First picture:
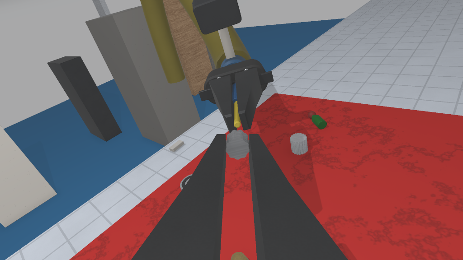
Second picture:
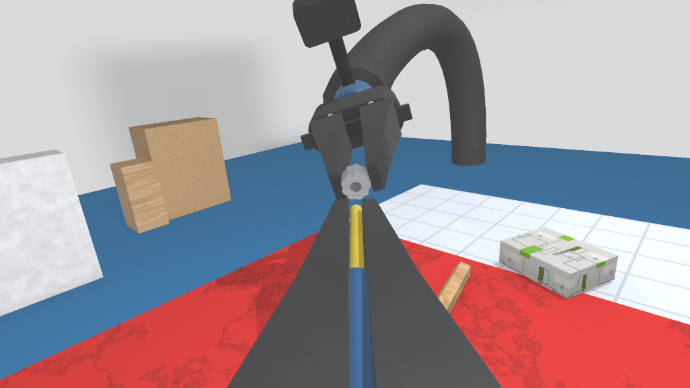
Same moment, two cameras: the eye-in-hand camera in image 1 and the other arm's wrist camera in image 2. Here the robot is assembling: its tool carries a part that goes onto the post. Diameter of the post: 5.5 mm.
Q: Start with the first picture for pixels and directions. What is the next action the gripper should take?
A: It's lined up and straight, so slide it straight on.
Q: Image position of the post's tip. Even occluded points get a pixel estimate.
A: [237, 125]
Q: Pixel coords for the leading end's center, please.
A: [237, 139]
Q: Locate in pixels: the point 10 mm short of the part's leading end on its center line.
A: [237, 146]
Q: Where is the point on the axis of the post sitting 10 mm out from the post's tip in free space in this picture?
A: [237, 130]
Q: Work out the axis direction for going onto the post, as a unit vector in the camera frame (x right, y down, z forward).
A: [0.02, -0.42, 0.91]
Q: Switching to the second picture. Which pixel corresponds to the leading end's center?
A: [355, 186]
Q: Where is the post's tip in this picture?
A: [356, 208]
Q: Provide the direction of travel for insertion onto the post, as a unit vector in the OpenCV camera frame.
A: [-0.03, 0.42, -0.91]
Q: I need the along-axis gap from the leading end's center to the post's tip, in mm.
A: 24.9 mm
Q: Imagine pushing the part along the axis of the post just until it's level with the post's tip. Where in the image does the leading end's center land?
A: [356, 208]
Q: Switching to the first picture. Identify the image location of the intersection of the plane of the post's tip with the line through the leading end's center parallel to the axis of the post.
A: [237, 125]
